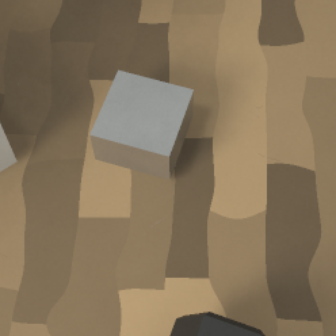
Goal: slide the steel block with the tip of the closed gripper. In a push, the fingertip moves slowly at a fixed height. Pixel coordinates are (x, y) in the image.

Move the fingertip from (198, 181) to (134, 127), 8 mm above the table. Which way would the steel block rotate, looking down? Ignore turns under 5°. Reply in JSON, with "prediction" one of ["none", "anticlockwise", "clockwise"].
{"prediction": "clockwise"}
